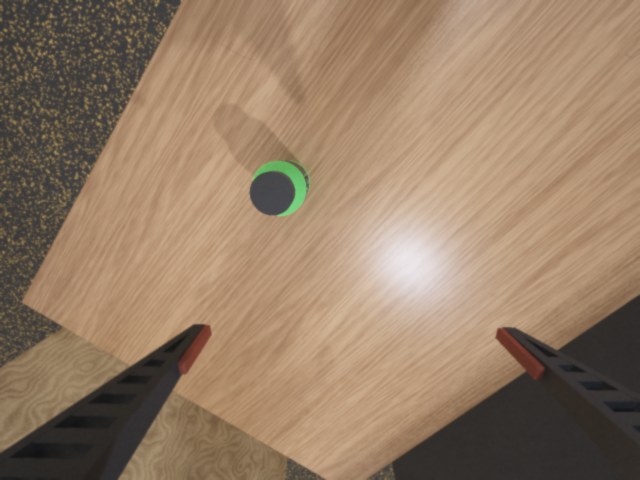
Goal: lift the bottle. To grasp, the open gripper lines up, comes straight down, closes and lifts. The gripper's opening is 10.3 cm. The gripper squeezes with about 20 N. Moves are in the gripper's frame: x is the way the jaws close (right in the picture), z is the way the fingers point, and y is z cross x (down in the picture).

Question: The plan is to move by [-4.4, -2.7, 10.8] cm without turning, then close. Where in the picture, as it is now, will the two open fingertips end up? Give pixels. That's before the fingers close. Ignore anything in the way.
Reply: [211, 204] and [348, 204]

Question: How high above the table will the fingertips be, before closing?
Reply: 6.0 cm

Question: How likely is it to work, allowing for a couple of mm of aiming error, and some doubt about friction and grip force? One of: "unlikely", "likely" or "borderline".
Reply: borderline

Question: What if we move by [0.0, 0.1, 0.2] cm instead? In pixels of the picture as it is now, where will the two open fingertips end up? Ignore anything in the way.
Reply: [214, 328] and [491, 331]

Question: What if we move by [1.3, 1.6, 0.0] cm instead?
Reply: [250, 365] and [520, 368]

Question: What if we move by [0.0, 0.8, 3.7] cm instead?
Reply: [244, 296] and [444, 297]

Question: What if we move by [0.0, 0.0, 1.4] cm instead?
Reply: [226, 307] and [473, 309]

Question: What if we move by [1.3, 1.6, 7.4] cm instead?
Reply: [281, 277] and [436, 278]

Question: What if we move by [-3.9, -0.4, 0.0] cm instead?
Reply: [104, 318] and [387, 320]

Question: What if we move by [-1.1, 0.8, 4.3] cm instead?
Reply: [227, 290] and [418, 291]

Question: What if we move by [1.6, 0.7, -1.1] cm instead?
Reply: [247, 368] and [562, 372]
